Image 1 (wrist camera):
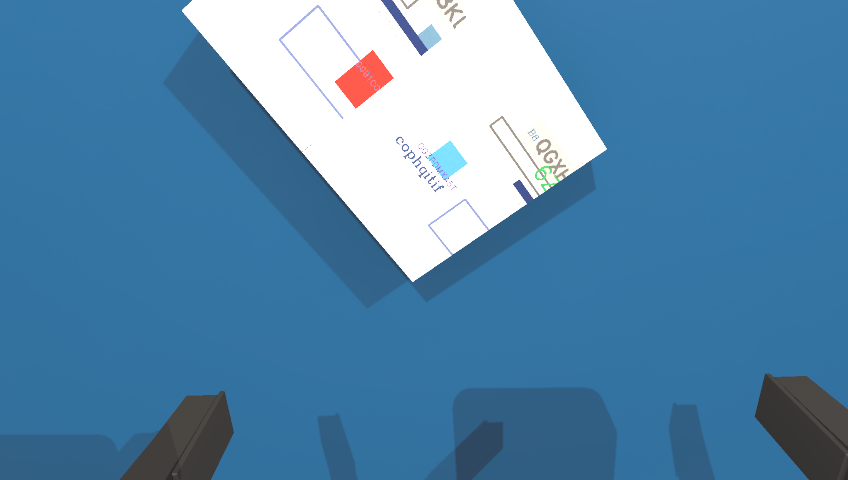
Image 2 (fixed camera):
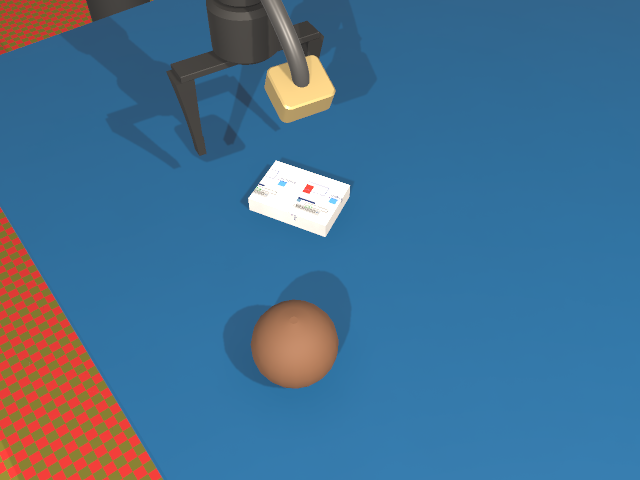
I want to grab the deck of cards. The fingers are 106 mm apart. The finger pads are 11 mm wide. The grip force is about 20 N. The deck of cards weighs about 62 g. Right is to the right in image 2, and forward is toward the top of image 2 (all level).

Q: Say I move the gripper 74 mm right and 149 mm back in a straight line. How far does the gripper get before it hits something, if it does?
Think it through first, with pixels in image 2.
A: Path of the gripper's tip: [254, 132] to [333, 254]
Height above the table: 54 mm to 54 mm
Nothing is in the way.
Answer: All the way
